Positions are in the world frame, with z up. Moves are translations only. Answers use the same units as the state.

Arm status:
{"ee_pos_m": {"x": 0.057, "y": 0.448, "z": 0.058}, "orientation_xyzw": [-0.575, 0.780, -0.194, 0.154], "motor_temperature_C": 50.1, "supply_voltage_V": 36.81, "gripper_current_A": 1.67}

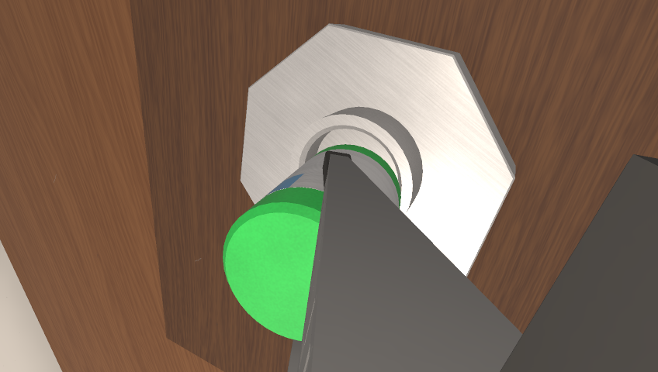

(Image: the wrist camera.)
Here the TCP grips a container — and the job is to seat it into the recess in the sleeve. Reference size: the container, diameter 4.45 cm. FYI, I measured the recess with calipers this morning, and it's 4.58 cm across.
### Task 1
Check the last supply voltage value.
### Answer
36.81 V
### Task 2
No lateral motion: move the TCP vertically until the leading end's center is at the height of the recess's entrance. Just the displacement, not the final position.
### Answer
{"x": 0.000, "y": 0.000, "z": -0.005}
